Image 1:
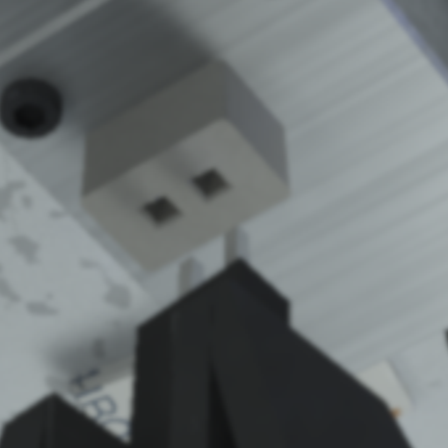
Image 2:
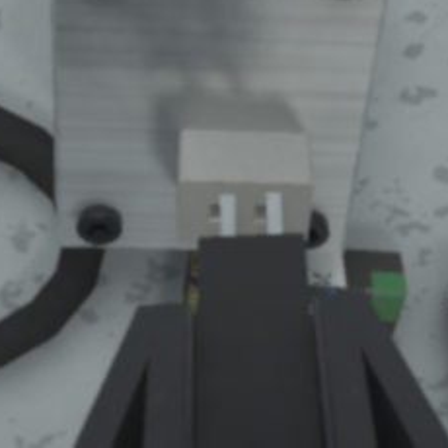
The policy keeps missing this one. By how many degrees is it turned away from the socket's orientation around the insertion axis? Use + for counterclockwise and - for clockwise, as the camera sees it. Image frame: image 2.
6°
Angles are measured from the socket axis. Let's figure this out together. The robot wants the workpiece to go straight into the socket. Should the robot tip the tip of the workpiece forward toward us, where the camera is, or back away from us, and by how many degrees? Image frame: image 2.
Back away from us, 3 degrees.
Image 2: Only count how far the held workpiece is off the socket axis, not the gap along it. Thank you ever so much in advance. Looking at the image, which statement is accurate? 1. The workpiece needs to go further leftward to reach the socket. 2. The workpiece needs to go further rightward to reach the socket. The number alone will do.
1
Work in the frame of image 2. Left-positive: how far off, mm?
-0.8 mm
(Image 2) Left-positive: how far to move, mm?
0.8 mm
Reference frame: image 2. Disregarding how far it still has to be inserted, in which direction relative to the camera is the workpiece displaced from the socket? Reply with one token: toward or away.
toward
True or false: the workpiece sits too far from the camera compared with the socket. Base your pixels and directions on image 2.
False
